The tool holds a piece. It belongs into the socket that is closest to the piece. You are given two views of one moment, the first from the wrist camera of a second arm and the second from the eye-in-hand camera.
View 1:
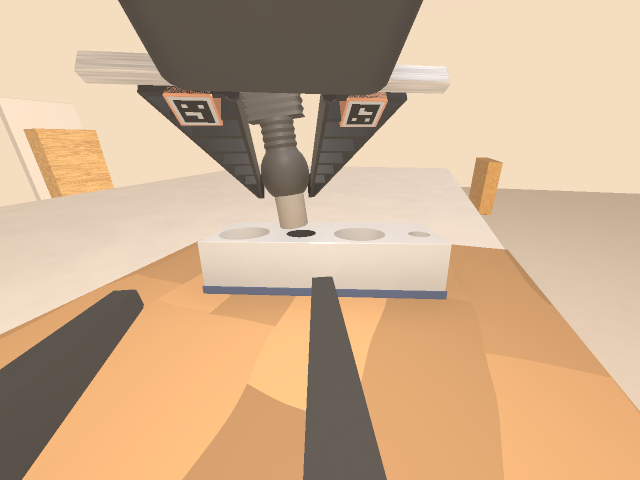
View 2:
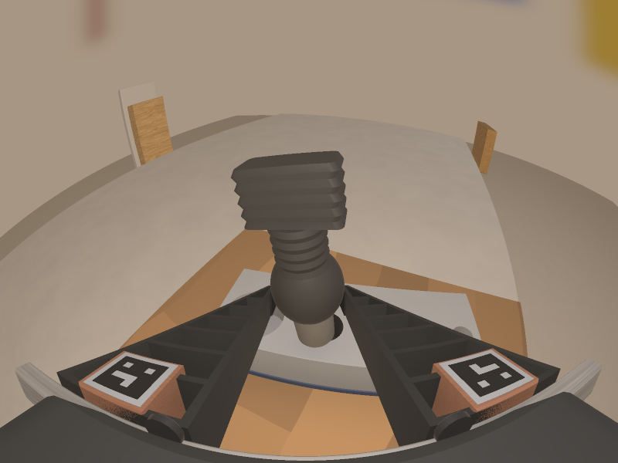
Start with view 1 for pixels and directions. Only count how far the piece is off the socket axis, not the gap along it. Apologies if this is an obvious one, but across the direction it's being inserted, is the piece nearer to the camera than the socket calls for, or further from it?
nearer

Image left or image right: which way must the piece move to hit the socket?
Image right

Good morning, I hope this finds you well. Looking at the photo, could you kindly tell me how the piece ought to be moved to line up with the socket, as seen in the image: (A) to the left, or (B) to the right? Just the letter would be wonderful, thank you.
B

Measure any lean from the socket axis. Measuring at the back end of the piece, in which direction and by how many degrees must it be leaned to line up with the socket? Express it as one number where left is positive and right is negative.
-6.9°

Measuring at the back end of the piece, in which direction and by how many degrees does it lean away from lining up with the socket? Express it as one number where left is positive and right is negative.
+6.9°

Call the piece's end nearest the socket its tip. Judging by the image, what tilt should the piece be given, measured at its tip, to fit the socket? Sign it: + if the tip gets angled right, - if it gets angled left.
-6.9°
